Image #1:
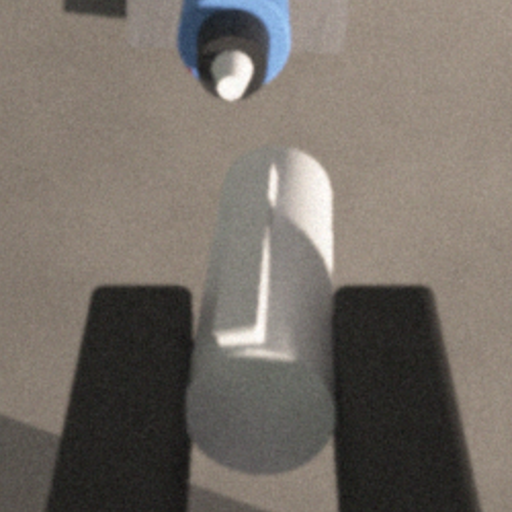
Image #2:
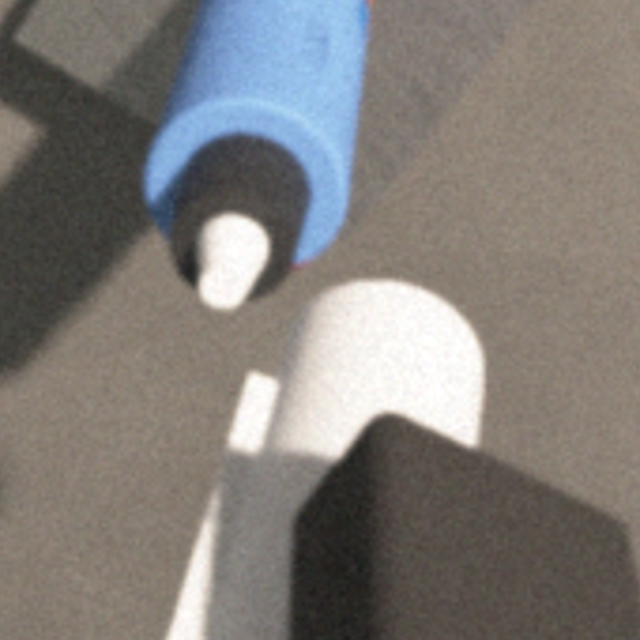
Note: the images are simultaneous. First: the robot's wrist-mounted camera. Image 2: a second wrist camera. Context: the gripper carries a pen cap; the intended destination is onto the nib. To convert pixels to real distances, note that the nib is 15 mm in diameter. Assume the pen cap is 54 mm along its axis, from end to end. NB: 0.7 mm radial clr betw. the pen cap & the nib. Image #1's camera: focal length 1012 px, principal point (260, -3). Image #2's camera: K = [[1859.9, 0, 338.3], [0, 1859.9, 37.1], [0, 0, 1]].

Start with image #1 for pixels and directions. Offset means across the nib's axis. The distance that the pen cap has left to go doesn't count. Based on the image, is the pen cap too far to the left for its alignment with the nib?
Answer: No
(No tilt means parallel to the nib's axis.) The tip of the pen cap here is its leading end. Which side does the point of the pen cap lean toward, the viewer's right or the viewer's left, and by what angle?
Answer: The viewer's right, 3°
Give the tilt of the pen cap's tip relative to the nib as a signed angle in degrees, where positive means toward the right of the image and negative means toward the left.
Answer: +3°
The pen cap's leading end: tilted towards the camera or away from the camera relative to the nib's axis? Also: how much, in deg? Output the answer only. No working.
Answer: away, 3°
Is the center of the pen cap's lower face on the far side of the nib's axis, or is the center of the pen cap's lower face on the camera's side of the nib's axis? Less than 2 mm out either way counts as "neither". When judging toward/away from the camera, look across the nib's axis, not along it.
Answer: far side
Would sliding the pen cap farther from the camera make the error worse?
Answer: Yes
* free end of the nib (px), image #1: (230, 88)
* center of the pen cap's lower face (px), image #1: (276, 193)
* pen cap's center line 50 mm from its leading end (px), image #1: (260, 389)
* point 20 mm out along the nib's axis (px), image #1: (227, 144)
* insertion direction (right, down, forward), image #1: [0.00, -0.37, 0.93]
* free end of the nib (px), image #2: (223, 288)
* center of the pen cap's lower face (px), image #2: (382, 365)
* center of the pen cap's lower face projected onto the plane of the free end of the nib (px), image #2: (387, 298)
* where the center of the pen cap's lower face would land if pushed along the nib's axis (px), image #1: (275, 158)
